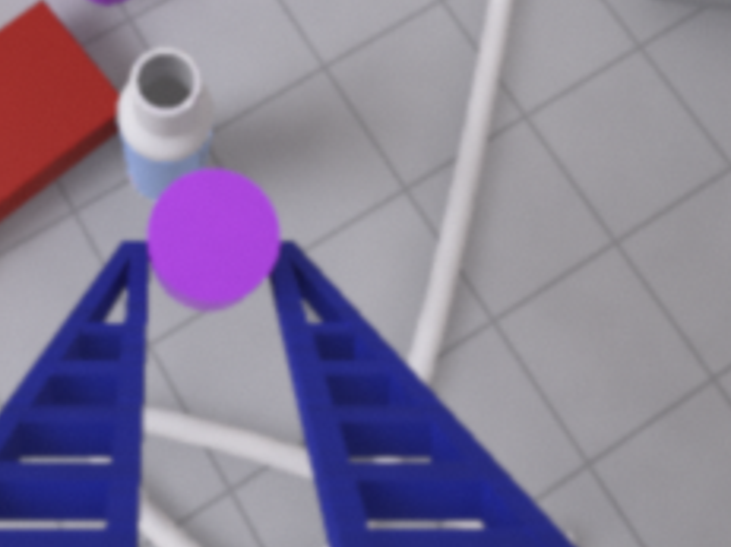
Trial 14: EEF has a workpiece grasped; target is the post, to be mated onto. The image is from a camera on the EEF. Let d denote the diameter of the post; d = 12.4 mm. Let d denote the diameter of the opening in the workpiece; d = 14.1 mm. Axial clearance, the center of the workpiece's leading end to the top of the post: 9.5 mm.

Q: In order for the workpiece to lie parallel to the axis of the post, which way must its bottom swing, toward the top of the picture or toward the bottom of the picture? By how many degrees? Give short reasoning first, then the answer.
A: Bottom at [208, 251]
20 mm back along its center line: [213, 234]
If it were straight, that would be at [213, 234]
The difference has a component of 0.0 px toward the bottom of the picture
At about 7.41 px/mm, that's 0.0 / 7.41 = 0.0 mm
Its back end leans asin(0.0 / 20) = 0° that way
Final answer: 0 degrees
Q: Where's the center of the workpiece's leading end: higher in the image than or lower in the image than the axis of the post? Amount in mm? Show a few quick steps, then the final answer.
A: Bottom at [208, 251], post at [165, 80]
Gap along the axis ≈ 9.5 mm
Pushed straight on, it lands at [205, 258]
Its miss has a component of 177.6 px toward the bottom of the picture
Scale that way ≈ 5.85 px/mm
Offset = 177.6 / 5.85 = 30.4 mm
Final answer: 30.4 mm lower
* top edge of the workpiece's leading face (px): [207, 194]
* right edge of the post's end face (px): [201, 80]
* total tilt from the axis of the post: 0 degrees
